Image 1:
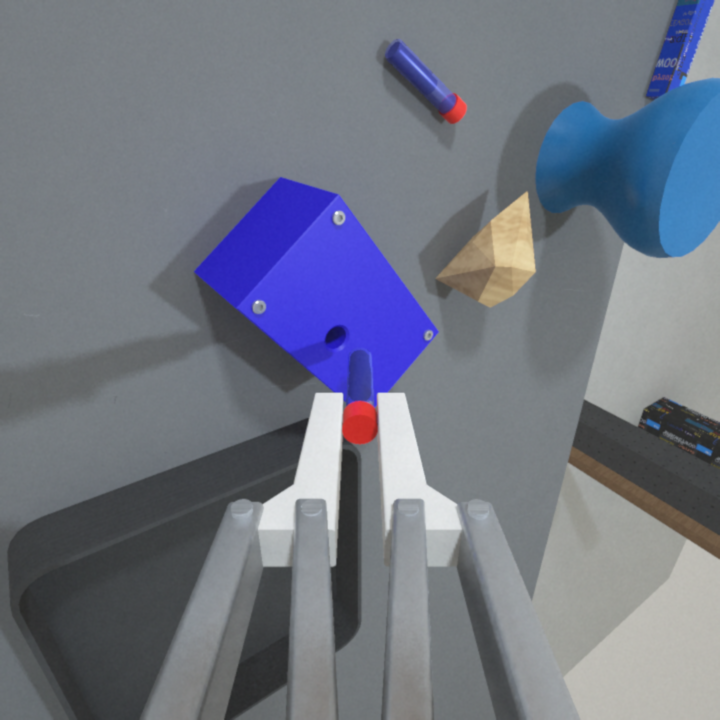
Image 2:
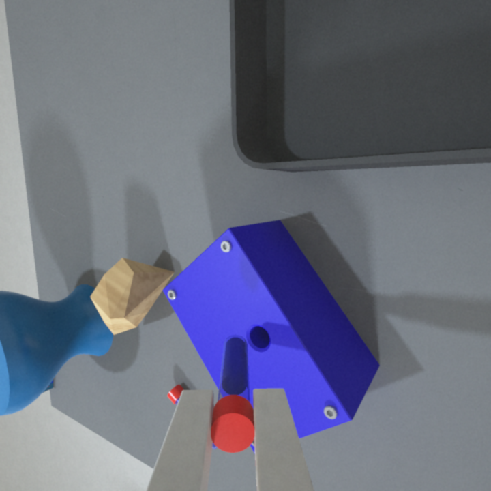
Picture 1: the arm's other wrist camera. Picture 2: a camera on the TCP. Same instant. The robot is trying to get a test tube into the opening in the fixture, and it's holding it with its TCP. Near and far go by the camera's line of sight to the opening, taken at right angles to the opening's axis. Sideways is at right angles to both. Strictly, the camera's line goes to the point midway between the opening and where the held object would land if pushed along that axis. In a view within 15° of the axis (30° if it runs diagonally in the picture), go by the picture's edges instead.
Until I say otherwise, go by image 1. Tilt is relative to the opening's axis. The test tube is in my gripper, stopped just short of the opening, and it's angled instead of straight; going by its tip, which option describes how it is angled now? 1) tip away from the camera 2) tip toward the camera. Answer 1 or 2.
1
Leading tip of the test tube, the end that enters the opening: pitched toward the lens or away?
Away
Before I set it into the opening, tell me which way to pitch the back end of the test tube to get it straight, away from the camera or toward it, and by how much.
Away from the camera by 26°
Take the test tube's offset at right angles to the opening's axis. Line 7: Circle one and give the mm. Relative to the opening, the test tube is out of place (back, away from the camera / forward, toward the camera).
Back, away from the camera, 2.8 mm
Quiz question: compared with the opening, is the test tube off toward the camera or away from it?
Away from it
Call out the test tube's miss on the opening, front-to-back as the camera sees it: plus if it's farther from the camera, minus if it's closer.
+2.8 mm
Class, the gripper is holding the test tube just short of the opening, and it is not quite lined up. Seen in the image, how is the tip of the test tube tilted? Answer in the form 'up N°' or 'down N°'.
up 22°
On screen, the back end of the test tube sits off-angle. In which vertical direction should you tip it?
Up
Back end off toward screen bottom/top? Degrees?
Toward screen bottom, 22°
